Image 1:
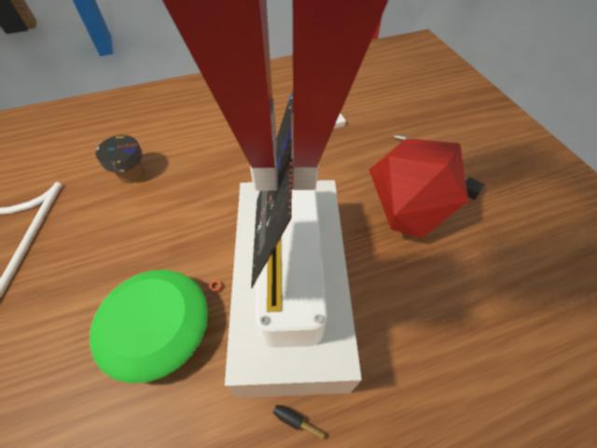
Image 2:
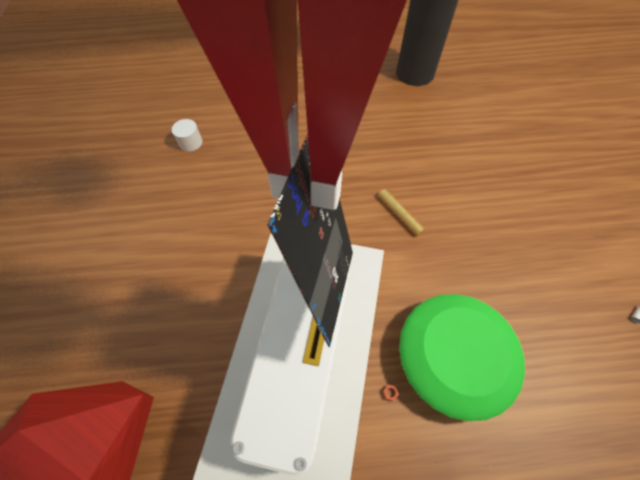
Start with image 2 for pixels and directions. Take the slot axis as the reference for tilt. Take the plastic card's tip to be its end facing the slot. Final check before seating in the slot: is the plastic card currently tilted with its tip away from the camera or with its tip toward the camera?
It is tilted with its tip 10.9° toward the camera.
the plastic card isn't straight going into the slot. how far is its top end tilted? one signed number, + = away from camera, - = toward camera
+10.9°
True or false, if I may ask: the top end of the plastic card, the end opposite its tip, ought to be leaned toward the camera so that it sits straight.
True
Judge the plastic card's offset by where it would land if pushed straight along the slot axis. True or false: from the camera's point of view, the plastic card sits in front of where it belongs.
True
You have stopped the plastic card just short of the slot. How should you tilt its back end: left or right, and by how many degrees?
Right, 13.3°
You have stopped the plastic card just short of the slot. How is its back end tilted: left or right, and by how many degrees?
Left, 13.3°
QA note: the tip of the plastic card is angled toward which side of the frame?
Right
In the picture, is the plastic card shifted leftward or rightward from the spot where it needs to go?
It's shifted rightward.
